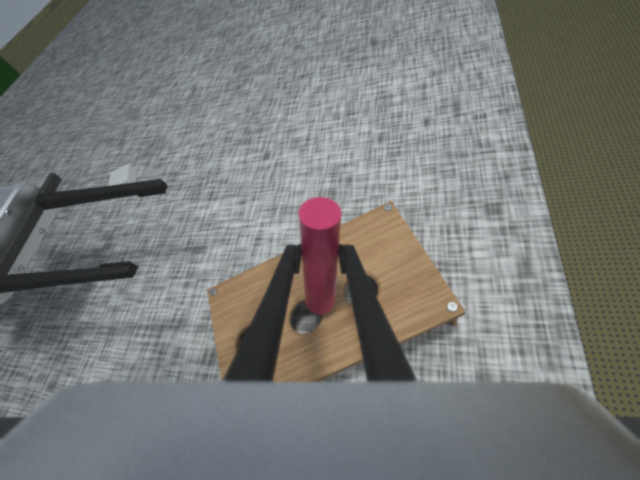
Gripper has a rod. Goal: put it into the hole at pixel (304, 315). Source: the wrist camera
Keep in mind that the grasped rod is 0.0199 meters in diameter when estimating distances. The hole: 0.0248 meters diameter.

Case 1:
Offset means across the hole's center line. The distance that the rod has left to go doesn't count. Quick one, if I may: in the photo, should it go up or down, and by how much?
Down, 5.2 mm
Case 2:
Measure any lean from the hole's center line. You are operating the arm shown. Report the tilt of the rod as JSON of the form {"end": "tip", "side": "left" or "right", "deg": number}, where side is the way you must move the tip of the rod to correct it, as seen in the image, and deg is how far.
{"end": "tip", "side": "right", "deg": 17}
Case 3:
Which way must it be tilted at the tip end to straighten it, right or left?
right
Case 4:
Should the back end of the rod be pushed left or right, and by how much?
Left, 17°
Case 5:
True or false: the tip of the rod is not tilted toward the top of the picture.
True
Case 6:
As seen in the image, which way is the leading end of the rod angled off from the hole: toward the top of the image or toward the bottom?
bottom
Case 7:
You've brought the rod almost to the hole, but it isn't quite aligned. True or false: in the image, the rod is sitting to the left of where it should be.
False
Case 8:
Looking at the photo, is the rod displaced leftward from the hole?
No
